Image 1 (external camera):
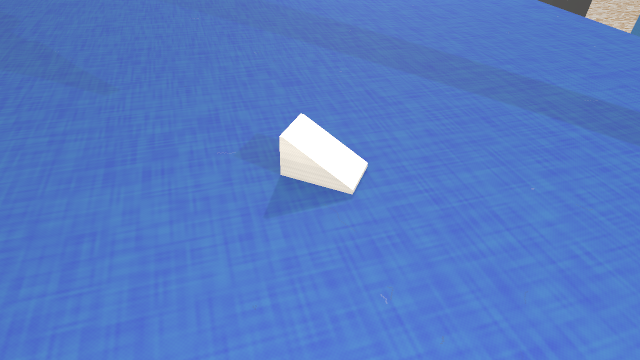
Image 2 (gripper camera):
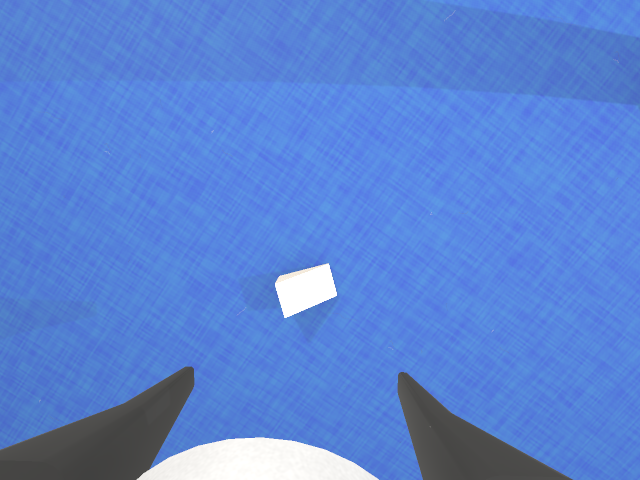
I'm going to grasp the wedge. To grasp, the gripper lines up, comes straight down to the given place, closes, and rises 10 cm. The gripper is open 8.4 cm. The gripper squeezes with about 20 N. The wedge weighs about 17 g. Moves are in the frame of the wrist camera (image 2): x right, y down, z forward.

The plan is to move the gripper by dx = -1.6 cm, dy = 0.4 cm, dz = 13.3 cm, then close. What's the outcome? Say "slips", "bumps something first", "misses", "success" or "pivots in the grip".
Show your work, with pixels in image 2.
Open fingertips: (237, 314) and (339, 317)
Their height above the table: 1.6 cm
Way in: clear.
The fingers overlap it by 1.0 cm from their tips.
They meet a corner or a slope.
That's too steep for friction to hold.
Answer: slips
